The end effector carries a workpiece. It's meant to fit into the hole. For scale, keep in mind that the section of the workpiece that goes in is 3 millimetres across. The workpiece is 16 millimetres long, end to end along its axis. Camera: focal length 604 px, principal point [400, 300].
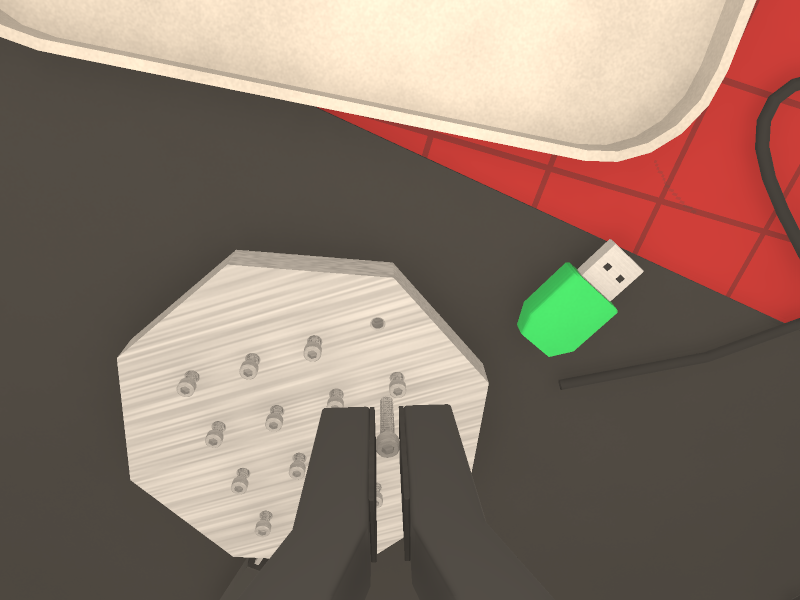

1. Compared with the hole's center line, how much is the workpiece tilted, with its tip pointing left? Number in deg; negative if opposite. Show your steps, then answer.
Tip at [386, 401]
10 mm back along its center line: [387, 429]
If it were straight, that would be at [387, 429]
The difference has a component of 0.0 px left
At about 4.89 px/mm, that's 0.0 / 4.89 = 0.0 mm
Its back end leans asin(0.0 / 10) = 0° that way
Final answer: 0

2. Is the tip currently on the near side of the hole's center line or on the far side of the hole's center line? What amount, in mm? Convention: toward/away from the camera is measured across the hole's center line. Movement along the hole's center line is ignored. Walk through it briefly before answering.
Tip at [386, 401], hole at [377, 324]
Gap along the axis ≈ 32.6 mm
Pushed straight in, it lands at [384, 331]
Its miss has a component of 7.5 px to the far side
Scale that way ≈ 3.31 px/mm
Offset = 7.5 / 3.31 = 2.3 mm
Final answer: 2.3 mm to the far side

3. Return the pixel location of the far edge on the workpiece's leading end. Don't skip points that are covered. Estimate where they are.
[386, 407]

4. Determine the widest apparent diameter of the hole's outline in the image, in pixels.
12

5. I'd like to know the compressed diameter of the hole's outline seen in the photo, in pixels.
11

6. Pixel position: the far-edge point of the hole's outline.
[377, 329]

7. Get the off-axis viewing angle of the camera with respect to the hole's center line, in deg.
27

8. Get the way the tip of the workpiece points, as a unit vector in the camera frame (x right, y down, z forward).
[-0.04, -0.42, 0.90]
